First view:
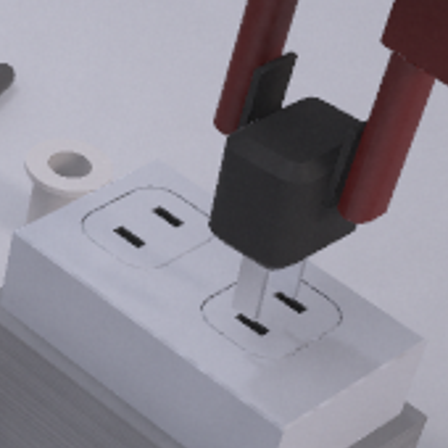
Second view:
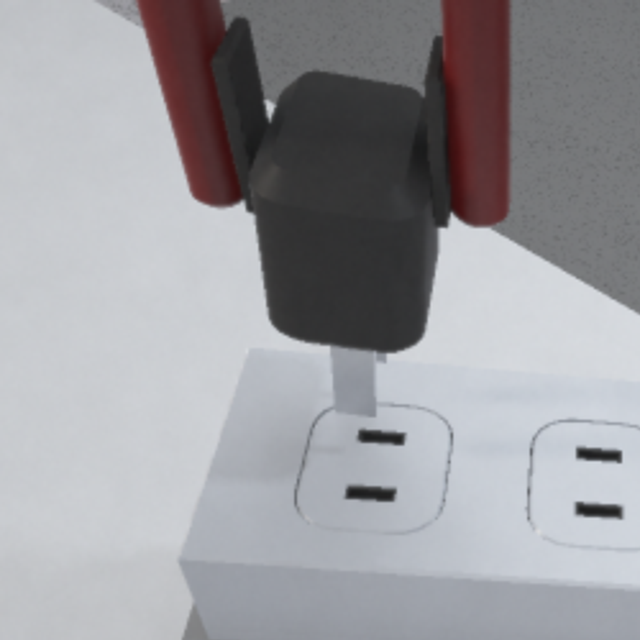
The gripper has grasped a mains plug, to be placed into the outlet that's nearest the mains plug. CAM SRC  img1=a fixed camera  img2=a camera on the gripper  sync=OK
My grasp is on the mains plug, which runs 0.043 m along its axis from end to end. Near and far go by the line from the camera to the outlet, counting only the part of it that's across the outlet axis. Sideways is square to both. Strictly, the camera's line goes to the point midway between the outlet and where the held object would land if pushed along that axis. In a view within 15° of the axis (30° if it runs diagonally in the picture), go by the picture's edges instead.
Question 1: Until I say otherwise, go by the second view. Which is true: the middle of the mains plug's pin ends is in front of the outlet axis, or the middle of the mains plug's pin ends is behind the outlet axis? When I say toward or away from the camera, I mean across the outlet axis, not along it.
Behind
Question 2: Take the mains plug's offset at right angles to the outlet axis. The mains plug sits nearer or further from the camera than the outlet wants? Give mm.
Further, 9.0 mm.
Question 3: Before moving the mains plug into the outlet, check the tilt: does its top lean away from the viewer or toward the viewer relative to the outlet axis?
Toward
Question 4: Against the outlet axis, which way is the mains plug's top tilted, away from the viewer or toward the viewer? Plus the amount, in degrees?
1.7 degrees toward
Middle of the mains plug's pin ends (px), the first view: x=264, y=303
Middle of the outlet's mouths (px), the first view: x=271, y=312
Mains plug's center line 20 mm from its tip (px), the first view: x=282, y=225
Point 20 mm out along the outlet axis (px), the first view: x=293, y=241
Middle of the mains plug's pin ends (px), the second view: x=362, y=385
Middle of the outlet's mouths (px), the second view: x=376, y=464
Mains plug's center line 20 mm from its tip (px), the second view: x=357, y=281
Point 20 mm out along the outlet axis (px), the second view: x=365, y=368
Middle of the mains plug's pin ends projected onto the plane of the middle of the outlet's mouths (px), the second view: x=367, y=426
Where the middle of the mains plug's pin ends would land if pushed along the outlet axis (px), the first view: x=254, y=334
